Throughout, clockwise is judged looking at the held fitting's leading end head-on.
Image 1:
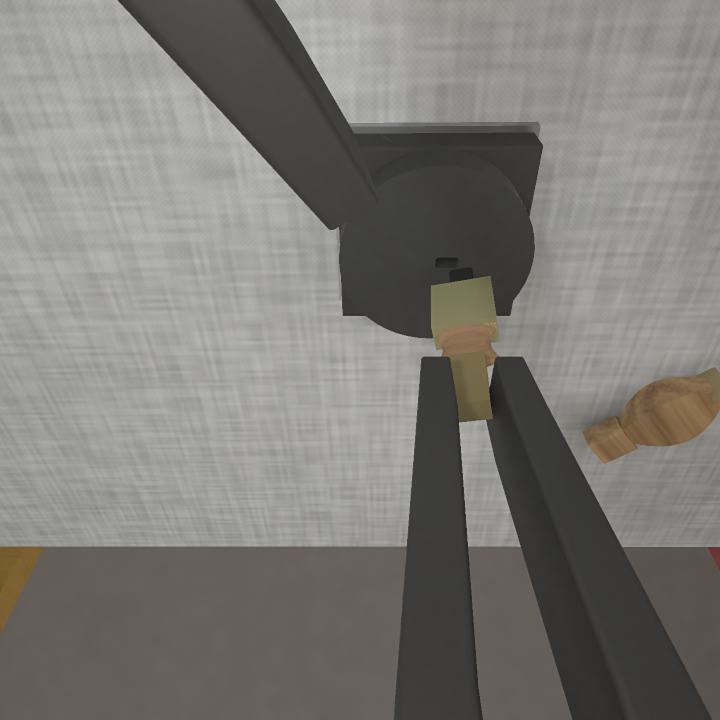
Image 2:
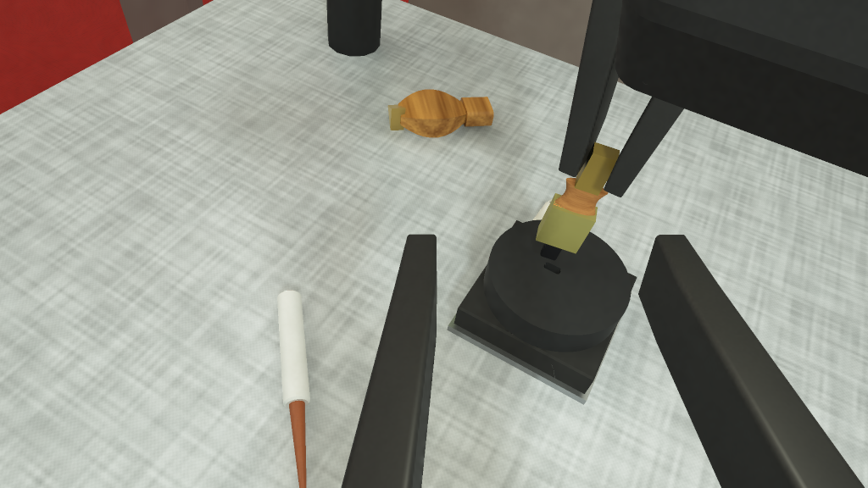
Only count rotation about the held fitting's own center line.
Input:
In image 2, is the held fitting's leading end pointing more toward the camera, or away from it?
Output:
away
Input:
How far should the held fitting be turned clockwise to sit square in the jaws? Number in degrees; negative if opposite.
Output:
-14
